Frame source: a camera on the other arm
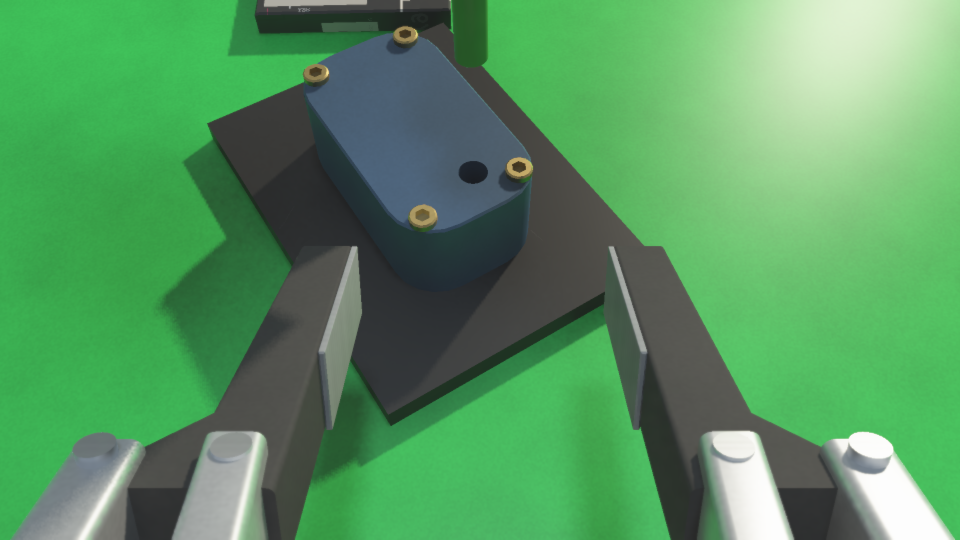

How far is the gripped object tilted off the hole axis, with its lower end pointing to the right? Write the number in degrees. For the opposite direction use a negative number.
1

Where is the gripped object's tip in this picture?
x=471, y=57

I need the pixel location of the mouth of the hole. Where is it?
x=473, y=172

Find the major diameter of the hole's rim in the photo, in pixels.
30 px

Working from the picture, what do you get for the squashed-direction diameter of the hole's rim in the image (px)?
23 px

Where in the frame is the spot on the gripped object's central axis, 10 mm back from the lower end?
x=470, y=14

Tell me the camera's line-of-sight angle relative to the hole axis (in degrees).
40°

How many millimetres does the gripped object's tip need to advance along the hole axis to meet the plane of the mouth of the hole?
34.1 mm

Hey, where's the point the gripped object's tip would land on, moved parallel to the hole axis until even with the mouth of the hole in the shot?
x=473, y=172
